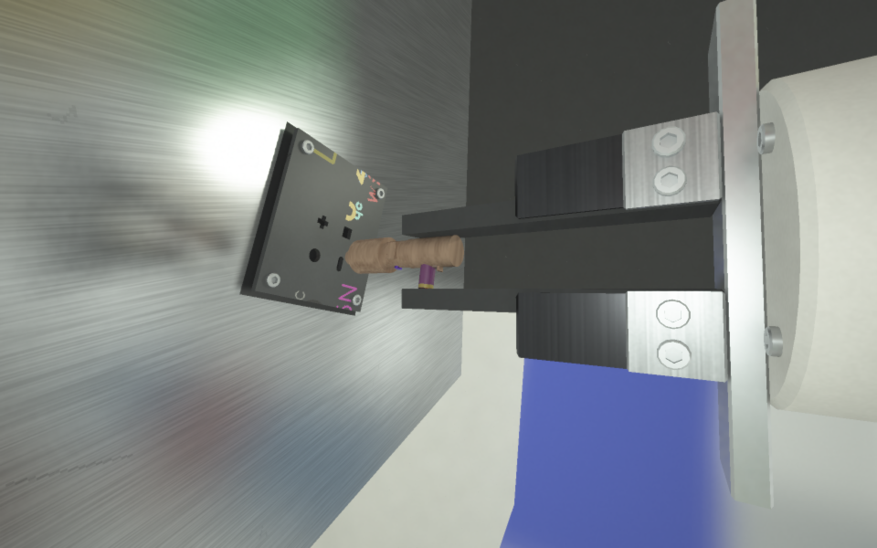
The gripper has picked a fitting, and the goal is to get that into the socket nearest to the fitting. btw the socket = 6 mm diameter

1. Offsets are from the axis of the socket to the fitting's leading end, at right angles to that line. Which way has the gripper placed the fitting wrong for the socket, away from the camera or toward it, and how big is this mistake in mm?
Toward the camera, 4.7 mm.
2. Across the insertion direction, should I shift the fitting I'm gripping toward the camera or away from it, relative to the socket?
I should shift it away from the camera.
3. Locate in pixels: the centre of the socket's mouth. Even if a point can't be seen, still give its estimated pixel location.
(314, 255)
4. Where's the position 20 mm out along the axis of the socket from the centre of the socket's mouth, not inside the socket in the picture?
(347, 257)
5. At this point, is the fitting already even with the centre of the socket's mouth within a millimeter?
No
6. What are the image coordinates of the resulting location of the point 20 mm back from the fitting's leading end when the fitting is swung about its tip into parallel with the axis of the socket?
(390, 260)
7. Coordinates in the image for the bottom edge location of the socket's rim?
(314, 262)
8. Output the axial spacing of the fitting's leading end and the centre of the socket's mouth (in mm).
26.4
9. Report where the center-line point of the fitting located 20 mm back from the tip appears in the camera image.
(390, 255)
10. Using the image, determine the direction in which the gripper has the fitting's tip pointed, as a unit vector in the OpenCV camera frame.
[-0.84, 0.02, 0.53]
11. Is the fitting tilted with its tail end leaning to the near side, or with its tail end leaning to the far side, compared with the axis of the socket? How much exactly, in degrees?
0°
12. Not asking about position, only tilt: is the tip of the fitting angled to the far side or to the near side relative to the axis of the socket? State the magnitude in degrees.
0°
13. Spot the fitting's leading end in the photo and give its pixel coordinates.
(350, 257)
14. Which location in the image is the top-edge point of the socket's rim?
(315, 248)
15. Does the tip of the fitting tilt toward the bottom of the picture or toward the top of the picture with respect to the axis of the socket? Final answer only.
Down
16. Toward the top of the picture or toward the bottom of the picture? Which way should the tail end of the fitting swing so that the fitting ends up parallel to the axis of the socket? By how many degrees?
6° down
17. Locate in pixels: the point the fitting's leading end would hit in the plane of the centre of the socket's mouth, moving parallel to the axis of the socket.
(305, 254)
